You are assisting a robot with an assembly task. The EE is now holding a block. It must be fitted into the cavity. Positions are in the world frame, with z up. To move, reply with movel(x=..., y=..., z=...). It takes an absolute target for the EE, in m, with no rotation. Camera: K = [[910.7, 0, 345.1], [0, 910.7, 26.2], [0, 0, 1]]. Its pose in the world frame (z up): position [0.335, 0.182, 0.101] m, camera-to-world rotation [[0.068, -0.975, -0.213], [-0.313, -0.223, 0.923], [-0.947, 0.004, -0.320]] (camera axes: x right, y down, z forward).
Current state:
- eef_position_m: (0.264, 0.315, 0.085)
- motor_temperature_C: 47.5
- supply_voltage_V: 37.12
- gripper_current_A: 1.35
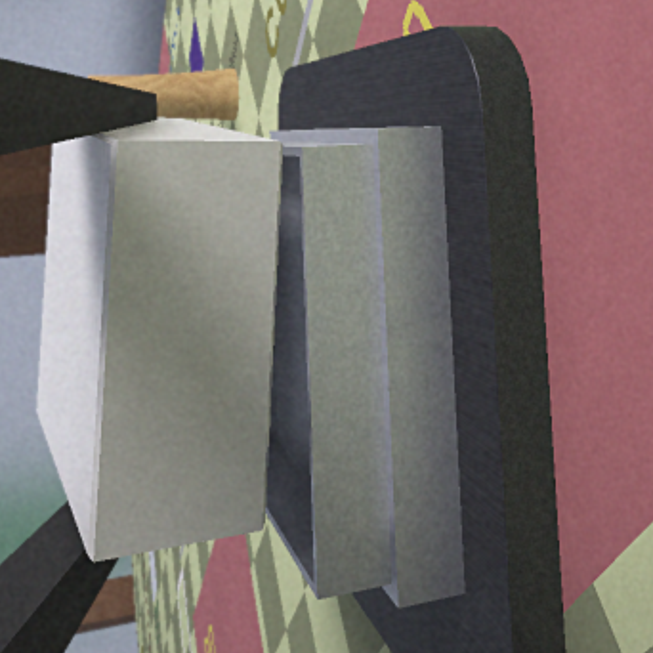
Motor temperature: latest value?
47.5 C
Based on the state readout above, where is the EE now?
(0.264, 0.315, 0.085)
